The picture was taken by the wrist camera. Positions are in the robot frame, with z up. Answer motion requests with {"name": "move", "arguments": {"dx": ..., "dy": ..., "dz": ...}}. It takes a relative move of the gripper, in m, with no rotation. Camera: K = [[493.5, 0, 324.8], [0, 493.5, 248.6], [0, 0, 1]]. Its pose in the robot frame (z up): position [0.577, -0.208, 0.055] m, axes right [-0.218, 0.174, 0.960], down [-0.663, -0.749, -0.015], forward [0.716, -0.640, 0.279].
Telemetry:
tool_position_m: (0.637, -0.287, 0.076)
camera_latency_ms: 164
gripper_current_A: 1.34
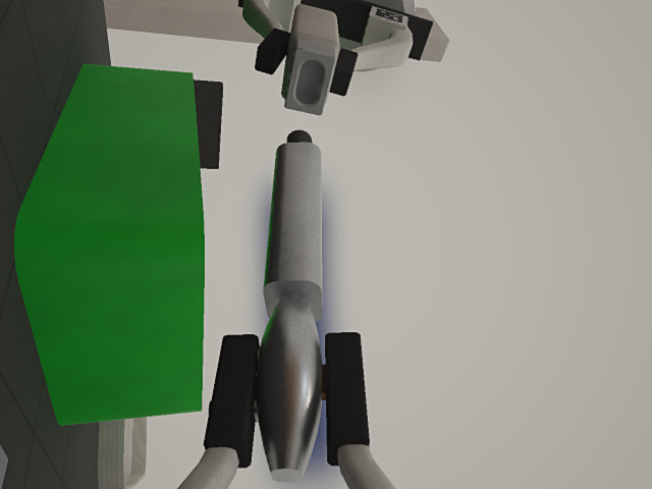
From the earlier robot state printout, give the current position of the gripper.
(0.637, -0.287, 0.076)

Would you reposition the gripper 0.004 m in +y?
{"name": "move", "arguments": {"dx": 0.000, "dy": 0.004, "dz": 0.000}}
